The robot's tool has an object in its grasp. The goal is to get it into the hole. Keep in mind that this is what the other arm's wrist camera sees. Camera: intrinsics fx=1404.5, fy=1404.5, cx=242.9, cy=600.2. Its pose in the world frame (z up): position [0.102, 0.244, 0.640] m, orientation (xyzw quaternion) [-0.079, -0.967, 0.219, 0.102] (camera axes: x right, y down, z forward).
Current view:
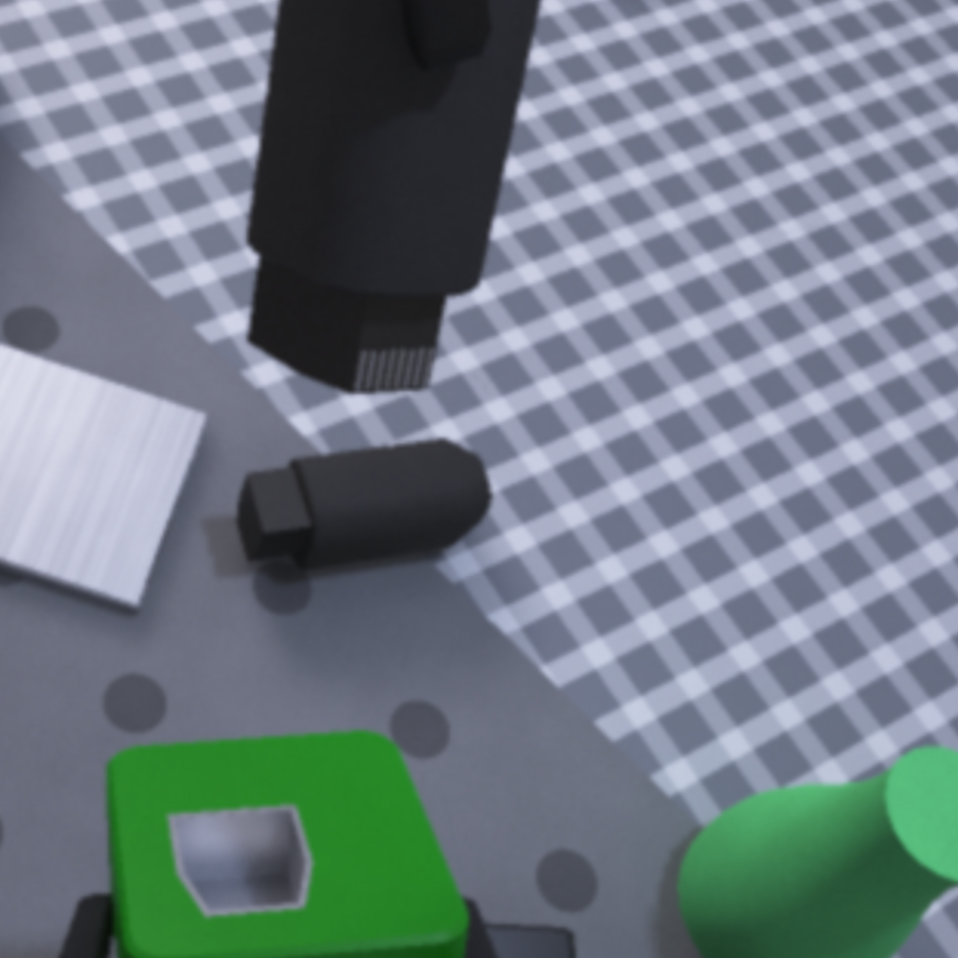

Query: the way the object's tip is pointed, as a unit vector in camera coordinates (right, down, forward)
[-0.14, 0.88, 0.45]
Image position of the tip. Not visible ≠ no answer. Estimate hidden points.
[343, 366]
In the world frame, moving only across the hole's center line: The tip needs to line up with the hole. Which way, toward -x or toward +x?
+x
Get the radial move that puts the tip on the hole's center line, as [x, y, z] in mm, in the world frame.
[9.5, 3.9, 2.7]
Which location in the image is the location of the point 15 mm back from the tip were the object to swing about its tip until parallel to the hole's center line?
[353, 200]
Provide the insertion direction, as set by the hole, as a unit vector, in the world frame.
[0.00, 0.57, -0.82]
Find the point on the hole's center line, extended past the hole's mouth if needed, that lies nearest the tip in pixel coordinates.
[255, 392]
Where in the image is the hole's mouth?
[243, 858]
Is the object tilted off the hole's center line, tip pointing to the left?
yes
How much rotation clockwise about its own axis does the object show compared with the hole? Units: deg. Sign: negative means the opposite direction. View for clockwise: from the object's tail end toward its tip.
-22
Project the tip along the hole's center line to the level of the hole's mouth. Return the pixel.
[316, 818]
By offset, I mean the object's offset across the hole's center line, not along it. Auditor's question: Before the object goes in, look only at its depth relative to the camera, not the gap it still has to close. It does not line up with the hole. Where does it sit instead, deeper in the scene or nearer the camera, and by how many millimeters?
Deeper in the scene, 7.4 mm
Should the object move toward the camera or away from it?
toward
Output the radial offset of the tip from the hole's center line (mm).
10.7
